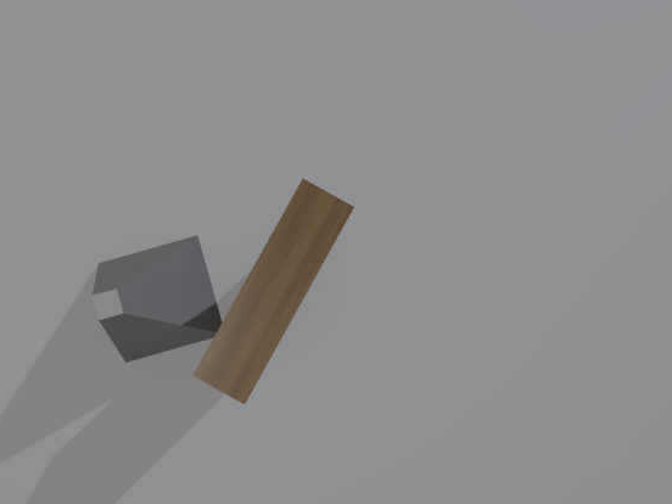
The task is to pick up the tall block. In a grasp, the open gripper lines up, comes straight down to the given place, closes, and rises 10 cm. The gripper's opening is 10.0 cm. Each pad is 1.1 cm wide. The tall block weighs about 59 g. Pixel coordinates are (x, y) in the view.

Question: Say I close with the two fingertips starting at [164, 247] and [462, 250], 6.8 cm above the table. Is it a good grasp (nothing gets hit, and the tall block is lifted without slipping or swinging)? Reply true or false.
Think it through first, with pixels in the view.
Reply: Way in: clear.
The fingers overlap it by 3.1 cm from their tips.
Width at the pads: 2.3 cm
Once gripped, the pads press on it head-on.
Weight: about 59 g
Center of mass: [280, 289], 1.6 cm horizontally from the middle of where it's gripped
The pads can hold that.
Answer: true
